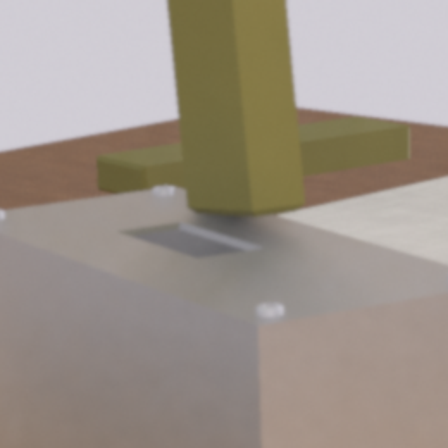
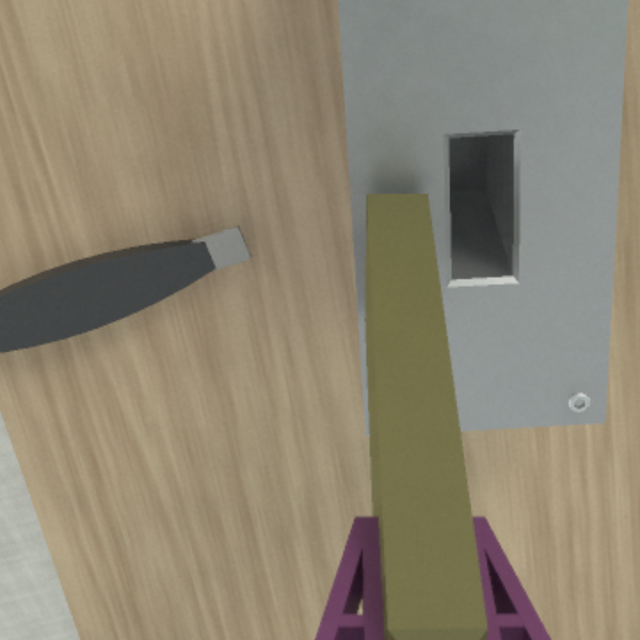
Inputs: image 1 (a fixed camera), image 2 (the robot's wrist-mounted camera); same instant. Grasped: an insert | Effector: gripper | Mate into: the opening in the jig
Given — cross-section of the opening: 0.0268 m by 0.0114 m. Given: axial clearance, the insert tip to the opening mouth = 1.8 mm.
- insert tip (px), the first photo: (245, 212)
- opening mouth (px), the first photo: (188, 239)
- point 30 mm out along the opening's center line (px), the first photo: (182, 69)
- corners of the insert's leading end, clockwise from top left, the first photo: (196, 213), (236, 208), (296, 211), (256, 216)
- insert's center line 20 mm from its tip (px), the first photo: (235, 101)
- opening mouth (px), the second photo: (482, 211)
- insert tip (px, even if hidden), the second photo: (394, 255)
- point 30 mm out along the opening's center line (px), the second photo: (502, 278)
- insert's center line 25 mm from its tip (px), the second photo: (401, 332)
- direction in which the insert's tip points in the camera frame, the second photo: [-0.01, -0.61, 0.80]
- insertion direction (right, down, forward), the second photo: [0.00, -0.49, 0.87]
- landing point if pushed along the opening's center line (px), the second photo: (394, 251)
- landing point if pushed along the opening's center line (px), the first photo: (246, 222)
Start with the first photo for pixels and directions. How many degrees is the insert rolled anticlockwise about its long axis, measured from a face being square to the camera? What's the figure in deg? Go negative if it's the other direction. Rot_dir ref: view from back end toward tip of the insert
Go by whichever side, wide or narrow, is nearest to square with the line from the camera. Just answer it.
27.0
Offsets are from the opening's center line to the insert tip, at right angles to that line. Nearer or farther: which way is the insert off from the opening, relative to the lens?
Farther
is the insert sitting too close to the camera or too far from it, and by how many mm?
too far from the camera, 14 mm
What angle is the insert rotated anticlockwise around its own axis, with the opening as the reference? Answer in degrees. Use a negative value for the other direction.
-3.6
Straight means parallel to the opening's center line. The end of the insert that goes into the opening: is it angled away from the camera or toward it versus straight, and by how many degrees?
Toward the camera, 6.7°
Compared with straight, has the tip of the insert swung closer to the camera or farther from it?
closer
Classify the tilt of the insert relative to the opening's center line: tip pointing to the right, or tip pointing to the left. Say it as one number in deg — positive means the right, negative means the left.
3.9
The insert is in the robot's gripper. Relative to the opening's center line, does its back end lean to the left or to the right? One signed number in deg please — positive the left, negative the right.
3.9
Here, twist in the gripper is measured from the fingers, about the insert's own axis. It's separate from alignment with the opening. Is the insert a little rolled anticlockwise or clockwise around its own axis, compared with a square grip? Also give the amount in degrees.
0.0°
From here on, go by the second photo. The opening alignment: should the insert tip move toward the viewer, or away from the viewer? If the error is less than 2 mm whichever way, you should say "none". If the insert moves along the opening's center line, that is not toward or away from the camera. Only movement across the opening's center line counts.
toward
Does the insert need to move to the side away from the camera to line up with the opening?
No
